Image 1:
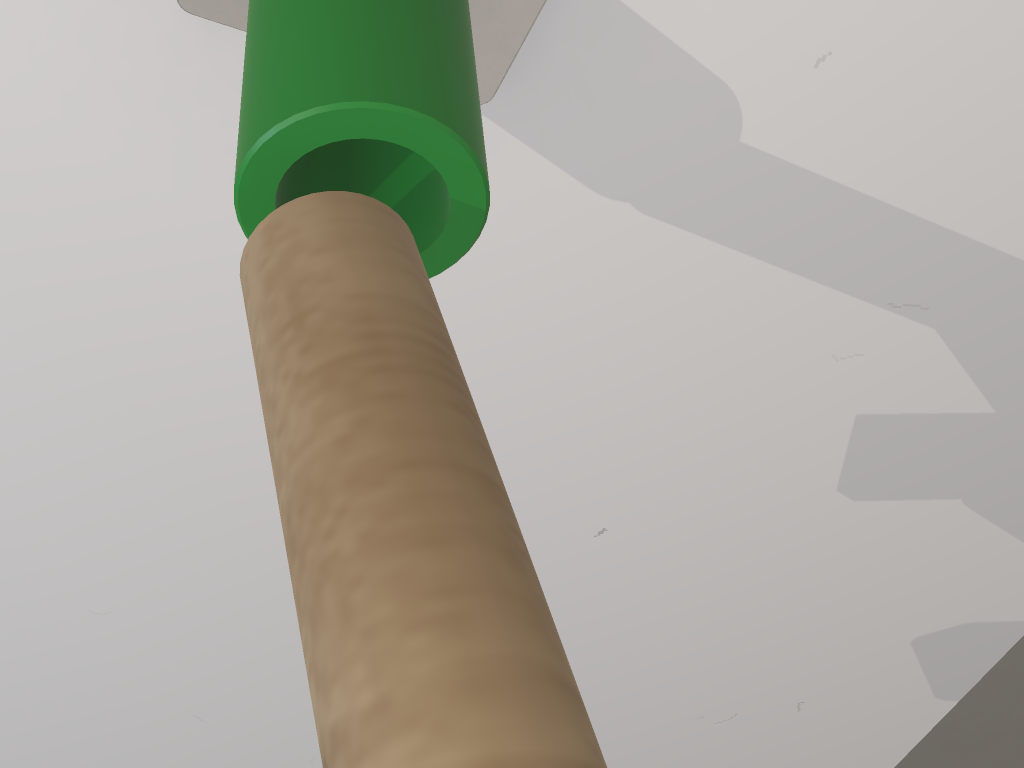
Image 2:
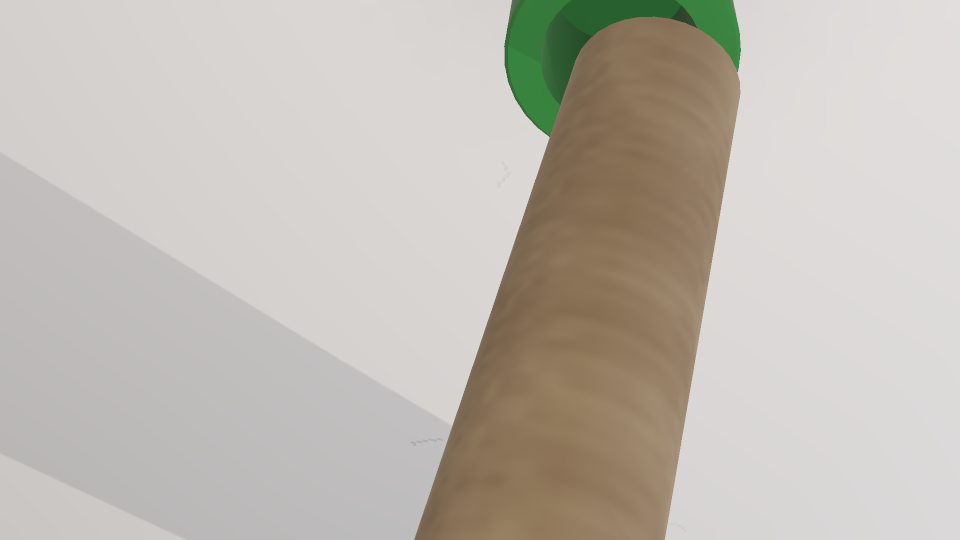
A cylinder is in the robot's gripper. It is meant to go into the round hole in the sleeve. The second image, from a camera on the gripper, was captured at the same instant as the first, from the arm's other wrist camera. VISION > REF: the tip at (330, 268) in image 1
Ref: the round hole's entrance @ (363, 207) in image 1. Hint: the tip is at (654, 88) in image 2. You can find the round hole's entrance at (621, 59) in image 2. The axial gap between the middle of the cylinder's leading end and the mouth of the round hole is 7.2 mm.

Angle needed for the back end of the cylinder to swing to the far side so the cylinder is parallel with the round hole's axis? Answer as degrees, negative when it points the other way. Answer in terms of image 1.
11

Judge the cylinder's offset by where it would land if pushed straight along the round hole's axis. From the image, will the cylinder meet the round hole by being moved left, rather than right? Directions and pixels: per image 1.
No

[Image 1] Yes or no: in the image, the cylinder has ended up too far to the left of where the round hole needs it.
Yes

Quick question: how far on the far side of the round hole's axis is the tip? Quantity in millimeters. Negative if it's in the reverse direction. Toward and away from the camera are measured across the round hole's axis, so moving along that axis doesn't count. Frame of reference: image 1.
0.9

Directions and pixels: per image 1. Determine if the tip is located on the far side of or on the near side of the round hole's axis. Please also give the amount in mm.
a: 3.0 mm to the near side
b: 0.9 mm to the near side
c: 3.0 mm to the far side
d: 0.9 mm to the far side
d

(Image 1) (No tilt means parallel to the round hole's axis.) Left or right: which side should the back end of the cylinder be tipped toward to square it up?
Left

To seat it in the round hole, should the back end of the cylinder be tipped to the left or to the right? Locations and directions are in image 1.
left
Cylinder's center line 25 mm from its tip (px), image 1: (378, 450)
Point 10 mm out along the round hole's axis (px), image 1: (364, 283)
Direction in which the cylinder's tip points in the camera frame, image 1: [-0.26, -0.62, 0.74]
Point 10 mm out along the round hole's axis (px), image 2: (621, 107)
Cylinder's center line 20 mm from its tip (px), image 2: (618, 231)
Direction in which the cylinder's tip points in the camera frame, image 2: [0.25, -0.71, 0.65]
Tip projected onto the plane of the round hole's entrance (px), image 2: (652, 54)
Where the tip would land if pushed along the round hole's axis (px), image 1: (330, 214)
